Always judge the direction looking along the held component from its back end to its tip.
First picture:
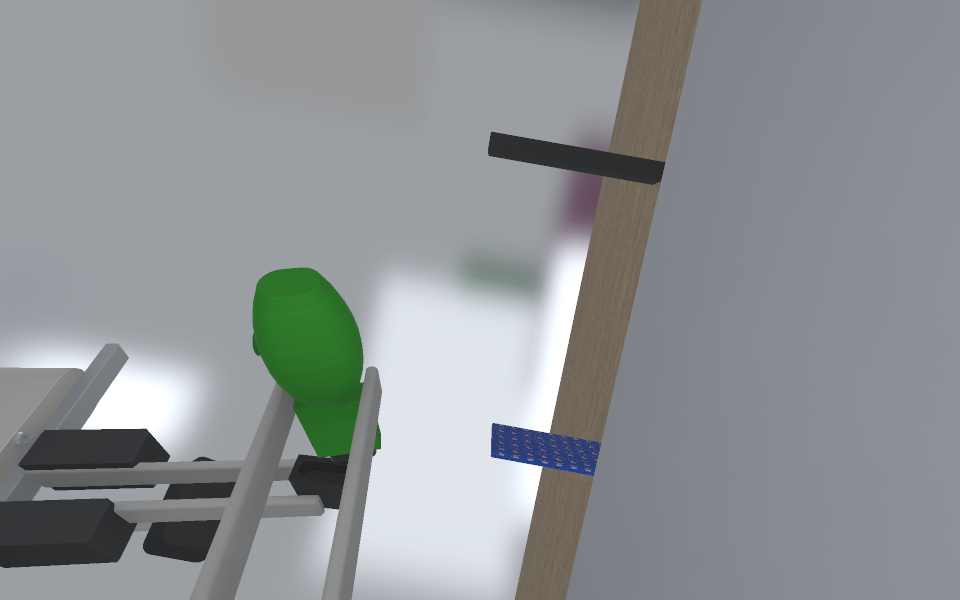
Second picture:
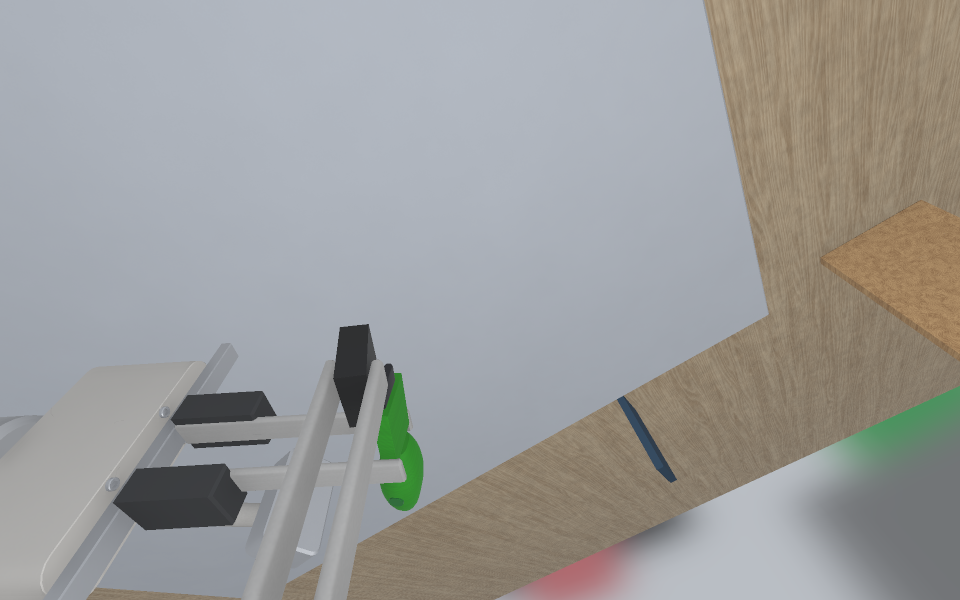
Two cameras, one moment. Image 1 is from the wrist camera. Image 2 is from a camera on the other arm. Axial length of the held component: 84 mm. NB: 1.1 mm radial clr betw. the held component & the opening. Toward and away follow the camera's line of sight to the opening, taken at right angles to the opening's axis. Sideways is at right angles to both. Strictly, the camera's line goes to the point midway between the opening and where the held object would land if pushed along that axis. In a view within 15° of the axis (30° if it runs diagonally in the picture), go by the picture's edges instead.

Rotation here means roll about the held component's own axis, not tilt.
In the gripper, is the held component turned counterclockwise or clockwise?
Counterclockwise
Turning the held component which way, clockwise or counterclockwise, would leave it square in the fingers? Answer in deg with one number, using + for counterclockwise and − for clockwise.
-6
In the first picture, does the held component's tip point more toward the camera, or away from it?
Away
